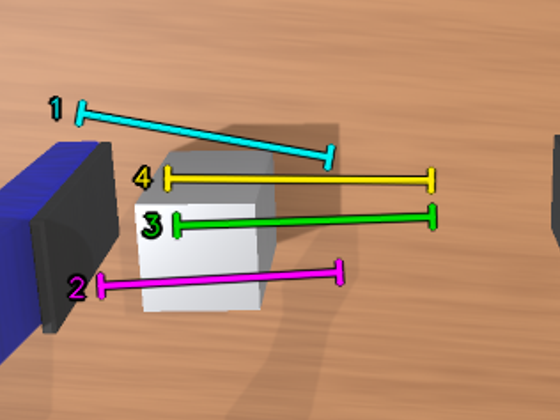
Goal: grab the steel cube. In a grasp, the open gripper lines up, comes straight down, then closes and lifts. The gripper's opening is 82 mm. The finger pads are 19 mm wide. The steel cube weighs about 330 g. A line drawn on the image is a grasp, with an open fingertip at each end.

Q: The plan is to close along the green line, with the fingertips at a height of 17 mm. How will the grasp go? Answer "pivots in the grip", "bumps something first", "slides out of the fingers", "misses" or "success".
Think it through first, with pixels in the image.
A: Open fingertips: [176, 225] and [432, 216]
Way in: a finger hits the steel cube at [150, 231].
Answer: bumps something first
